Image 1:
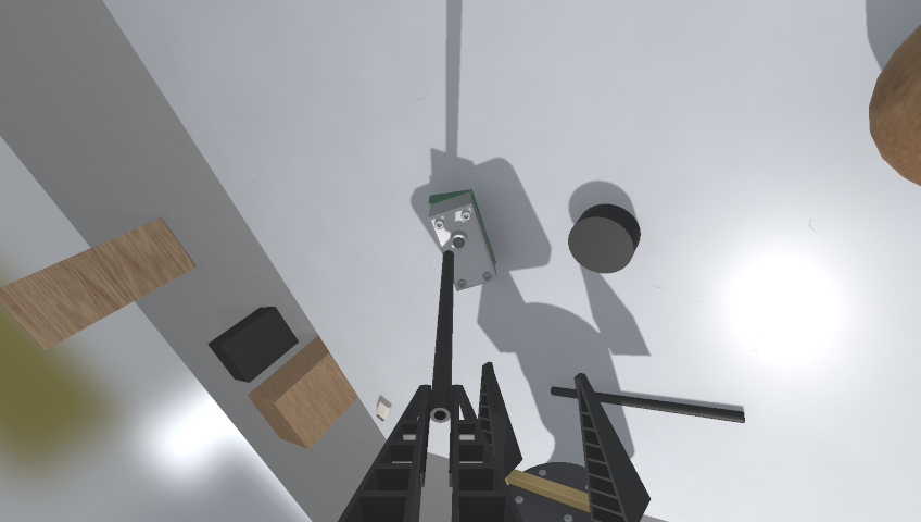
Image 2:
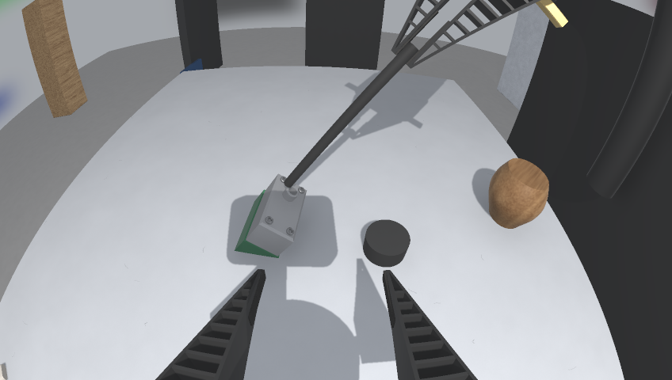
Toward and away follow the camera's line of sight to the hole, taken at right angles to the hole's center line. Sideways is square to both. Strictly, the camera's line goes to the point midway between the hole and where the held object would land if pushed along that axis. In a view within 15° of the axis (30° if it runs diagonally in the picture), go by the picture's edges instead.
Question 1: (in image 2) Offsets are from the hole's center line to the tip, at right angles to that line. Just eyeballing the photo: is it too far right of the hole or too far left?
It's too far left.
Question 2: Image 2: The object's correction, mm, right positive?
6.3 mm
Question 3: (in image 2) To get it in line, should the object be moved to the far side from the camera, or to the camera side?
To the far side from the camera, 5.1 mm.
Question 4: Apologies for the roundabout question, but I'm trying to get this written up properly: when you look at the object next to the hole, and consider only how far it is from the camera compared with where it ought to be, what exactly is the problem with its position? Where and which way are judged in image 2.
It's too close to the camera
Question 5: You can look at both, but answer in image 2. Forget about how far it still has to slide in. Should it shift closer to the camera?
No
